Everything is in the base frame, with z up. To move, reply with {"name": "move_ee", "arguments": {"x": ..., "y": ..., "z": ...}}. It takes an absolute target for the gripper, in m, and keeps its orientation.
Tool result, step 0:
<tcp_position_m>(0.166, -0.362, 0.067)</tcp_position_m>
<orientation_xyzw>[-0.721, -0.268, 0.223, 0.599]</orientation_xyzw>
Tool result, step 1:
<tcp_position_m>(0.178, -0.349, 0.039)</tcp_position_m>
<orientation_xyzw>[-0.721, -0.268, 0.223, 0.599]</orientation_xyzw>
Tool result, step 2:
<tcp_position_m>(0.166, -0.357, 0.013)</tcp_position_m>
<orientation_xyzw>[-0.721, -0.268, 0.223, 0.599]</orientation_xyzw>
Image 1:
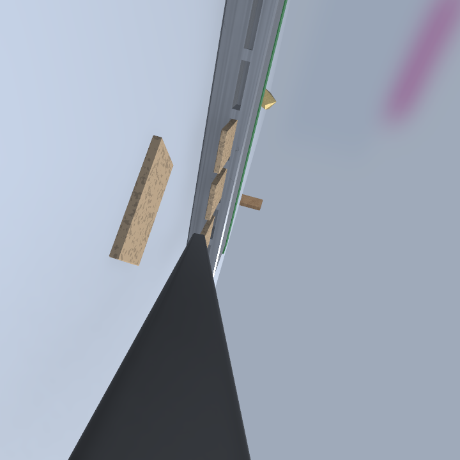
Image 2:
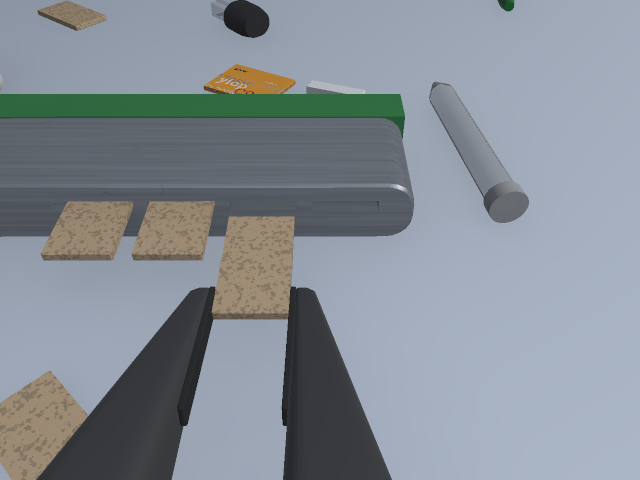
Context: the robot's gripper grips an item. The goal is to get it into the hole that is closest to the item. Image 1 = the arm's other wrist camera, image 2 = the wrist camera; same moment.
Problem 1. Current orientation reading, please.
[-0.721, -0.268, 0.223, 0.599]
